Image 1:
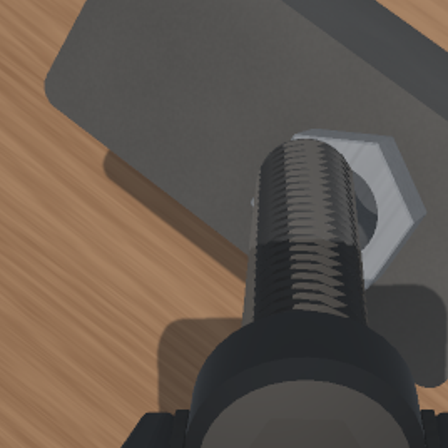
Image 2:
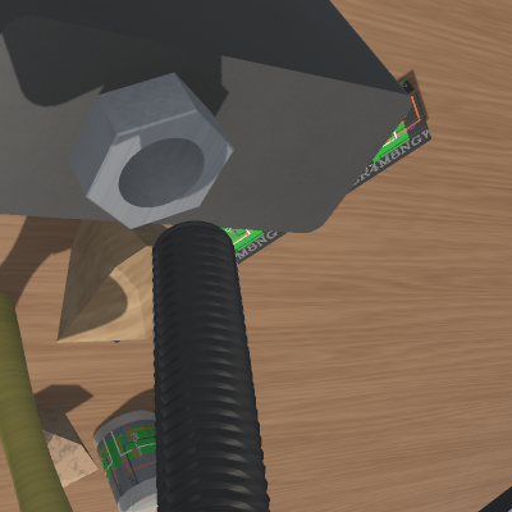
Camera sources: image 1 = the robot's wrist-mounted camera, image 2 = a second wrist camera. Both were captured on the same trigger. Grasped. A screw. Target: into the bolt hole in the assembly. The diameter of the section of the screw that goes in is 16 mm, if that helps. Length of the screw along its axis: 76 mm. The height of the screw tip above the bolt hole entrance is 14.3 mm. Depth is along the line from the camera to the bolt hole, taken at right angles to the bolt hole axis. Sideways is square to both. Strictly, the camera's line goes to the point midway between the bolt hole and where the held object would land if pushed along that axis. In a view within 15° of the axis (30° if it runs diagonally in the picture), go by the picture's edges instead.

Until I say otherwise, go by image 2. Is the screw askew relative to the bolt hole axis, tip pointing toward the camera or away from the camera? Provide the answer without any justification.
away
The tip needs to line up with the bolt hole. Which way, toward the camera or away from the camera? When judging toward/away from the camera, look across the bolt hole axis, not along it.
toward
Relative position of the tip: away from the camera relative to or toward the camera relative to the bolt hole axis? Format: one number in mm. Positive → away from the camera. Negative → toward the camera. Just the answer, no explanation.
7.3
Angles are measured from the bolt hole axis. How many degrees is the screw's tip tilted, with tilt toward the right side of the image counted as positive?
14°
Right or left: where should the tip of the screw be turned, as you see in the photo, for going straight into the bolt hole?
left
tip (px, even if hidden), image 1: (305, 182)
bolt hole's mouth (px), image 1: (329, 213)
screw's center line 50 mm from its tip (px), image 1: (305, 339)
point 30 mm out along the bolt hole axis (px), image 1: (271, 245)
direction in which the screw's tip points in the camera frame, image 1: [0.00, -0.46, 0.89]
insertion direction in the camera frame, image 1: [0.31, -0.22, 0.92]
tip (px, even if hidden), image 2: (193, 252)
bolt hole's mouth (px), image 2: (162, 174)
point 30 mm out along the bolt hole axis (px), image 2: (225, 292)
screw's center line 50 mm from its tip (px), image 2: (210, 471)
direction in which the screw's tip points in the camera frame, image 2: [-0.04, -0.68, 0.74]
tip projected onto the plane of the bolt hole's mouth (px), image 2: (166, 199)
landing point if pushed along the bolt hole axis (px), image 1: (330, 170)
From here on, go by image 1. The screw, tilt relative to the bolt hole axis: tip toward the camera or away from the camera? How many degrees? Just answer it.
away, 9°
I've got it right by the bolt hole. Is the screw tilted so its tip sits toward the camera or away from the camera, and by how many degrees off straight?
Tip away from the camera, 9°
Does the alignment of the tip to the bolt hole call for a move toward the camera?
no
